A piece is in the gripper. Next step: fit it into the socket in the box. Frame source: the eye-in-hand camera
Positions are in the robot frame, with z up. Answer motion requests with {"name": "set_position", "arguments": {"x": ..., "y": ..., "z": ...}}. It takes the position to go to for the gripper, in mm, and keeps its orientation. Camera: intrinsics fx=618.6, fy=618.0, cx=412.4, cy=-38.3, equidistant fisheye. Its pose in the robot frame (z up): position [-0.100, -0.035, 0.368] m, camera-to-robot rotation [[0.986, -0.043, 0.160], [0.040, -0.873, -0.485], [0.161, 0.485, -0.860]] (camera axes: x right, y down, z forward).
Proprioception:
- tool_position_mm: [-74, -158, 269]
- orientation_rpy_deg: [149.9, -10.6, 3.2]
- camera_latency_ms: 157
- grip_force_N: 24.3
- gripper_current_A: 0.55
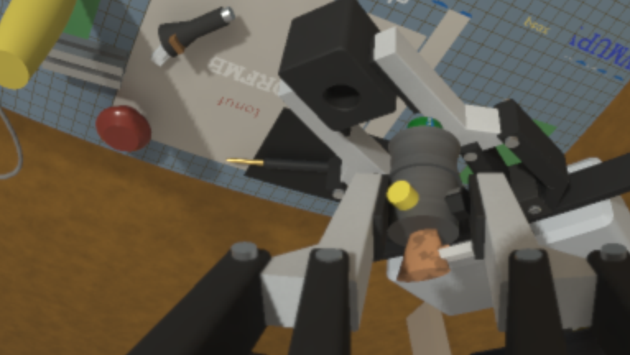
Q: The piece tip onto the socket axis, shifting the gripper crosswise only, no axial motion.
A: {"name": "set_position", "arguments": {"x": -98, "y": -162, "z": 264}}
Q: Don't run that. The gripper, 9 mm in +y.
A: {"name": "set_position", "arguments": {"x": -74, "y": -149, "z": 269}}
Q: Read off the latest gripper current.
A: 0.55 A
